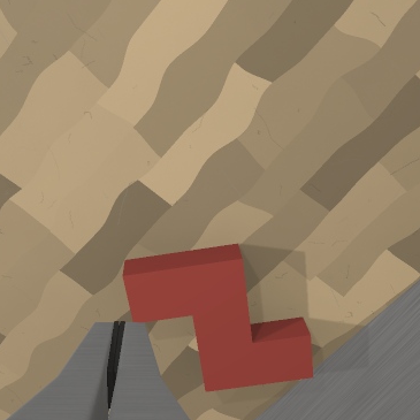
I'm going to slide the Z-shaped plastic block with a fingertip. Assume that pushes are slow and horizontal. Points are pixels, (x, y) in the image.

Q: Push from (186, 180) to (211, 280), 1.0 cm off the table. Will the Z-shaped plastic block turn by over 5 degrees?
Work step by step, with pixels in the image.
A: In the image, it goes mostly down.
The center of mass is at (221, 320).
The push's line passes through the center of mass.
Pushing down, through the center of mass, slides it with almost no turn.
Answer: No
